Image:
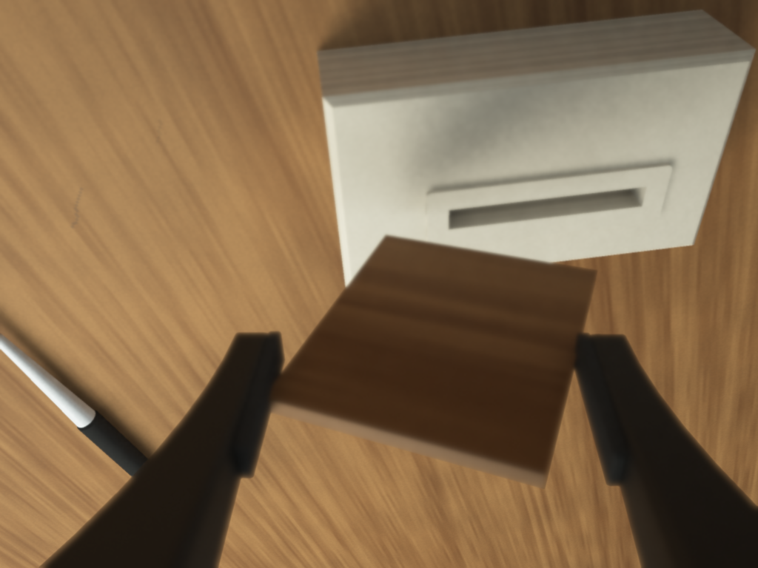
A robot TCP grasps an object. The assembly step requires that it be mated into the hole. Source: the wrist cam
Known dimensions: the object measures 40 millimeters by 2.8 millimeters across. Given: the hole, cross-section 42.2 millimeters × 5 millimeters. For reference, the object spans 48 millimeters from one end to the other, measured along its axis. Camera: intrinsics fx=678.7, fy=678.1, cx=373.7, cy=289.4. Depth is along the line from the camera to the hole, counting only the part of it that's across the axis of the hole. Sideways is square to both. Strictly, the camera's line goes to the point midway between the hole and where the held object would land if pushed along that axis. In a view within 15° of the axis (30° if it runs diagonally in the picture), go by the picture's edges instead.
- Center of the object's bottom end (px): [485, 257]
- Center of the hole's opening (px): [547, 208]
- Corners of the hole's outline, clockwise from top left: [448, 210], [646, 186], [642, 206], [448, 229]
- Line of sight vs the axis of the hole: 40°
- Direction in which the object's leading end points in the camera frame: [0.38, -0.55, 0.75]
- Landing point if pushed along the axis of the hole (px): [465, 203]

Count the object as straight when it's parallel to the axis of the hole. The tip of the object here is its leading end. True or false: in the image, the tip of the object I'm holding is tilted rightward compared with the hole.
True

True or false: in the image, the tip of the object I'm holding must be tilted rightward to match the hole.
False

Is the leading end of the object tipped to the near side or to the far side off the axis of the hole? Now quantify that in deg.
Far side, 18°

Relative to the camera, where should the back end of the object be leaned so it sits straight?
Away from the camera

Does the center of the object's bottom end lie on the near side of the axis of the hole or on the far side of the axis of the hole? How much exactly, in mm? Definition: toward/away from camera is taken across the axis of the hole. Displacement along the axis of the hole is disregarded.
Near side, 10.3 mm
